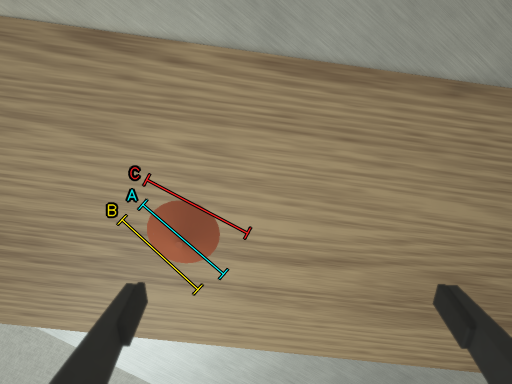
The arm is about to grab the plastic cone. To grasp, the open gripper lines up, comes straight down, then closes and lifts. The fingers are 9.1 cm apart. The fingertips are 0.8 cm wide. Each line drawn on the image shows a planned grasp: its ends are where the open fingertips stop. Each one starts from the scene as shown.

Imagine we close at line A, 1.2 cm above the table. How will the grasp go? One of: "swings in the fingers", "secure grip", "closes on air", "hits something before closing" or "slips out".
slips out

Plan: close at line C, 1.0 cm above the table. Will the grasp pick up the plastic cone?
No.
